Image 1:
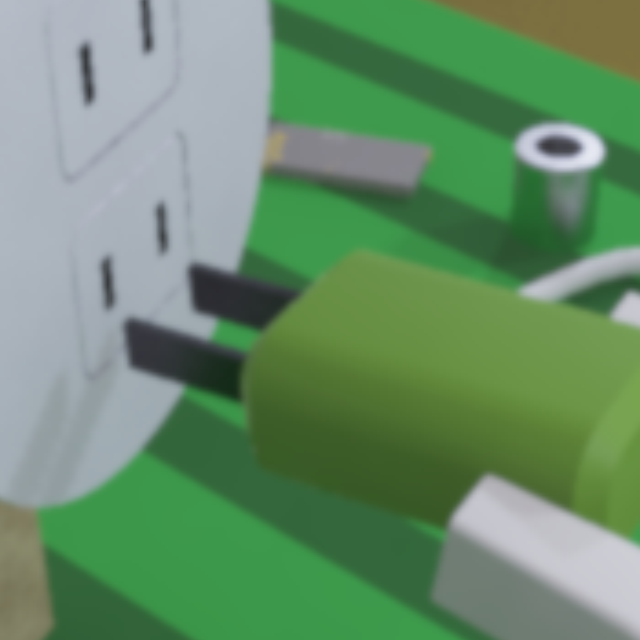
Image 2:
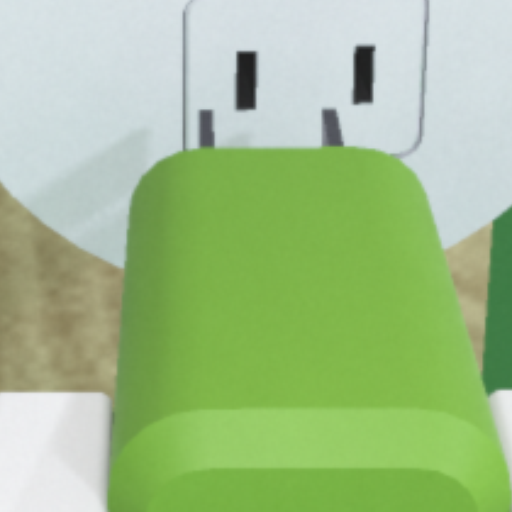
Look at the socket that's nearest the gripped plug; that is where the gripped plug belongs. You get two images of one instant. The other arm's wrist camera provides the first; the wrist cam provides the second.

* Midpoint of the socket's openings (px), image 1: (135, 255)
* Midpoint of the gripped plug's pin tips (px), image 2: (267, 135)
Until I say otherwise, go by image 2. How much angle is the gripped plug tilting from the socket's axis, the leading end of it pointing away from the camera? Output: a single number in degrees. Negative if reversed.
5
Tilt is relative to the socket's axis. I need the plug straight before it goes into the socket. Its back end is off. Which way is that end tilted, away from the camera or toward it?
Toward the camera.
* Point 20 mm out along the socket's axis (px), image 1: (291, 295)
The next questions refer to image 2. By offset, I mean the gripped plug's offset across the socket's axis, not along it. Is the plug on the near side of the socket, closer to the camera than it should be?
No
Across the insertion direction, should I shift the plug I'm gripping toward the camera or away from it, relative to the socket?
I should shift it toward the camera.
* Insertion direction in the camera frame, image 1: [-0.93, -0.26, 0.26]
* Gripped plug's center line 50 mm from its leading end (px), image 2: (300, 449)
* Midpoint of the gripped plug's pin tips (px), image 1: (159, 313)
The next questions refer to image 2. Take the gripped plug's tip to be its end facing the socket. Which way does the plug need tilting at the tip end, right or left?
Left
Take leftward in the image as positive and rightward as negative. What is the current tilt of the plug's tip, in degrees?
-5°
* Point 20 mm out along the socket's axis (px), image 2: (342, 177)
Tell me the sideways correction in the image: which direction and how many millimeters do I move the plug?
Right, 6 mm
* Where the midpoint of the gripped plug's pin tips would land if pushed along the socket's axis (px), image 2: (259, 109)
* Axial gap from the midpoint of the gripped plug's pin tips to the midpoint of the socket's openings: 6 mm
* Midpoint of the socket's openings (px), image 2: (305, 77)
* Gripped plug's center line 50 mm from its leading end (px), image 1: (553, 431)
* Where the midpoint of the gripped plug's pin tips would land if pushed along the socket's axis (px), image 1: (116, 301)
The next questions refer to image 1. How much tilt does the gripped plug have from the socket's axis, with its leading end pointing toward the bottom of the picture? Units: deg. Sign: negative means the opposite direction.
-1
